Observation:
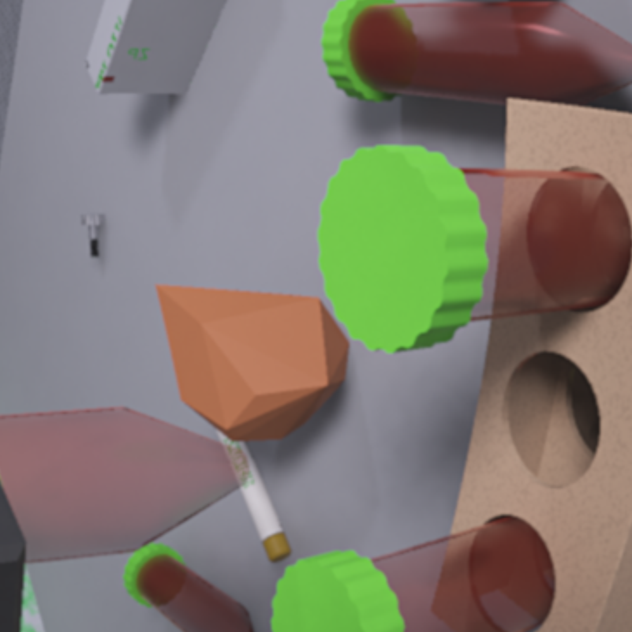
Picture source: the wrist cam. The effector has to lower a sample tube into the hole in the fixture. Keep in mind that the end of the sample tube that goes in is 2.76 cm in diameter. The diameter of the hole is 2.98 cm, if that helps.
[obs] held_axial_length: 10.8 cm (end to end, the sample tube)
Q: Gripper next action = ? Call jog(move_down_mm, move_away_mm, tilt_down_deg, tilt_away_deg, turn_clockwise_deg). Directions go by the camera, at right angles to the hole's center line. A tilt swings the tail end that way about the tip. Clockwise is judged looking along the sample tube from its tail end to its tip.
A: jog(3.7, -21.5, 3, -3, 0)
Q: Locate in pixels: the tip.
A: [241, 467]
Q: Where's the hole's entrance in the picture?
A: [549, 420]
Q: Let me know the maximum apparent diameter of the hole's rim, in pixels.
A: 137 px
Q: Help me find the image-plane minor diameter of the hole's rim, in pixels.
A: 97 px
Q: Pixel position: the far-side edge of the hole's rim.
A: [503, 430]
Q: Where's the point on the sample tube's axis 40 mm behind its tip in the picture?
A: [48, 486]
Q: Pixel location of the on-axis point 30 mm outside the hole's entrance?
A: [462, 441]
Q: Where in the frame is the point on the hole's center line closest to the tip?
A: [303, 475]
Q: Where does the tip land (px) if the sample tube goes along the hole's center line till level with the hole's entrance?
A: [482, 419]
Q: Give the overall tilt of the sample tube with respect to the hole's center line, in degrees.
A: 4.4°
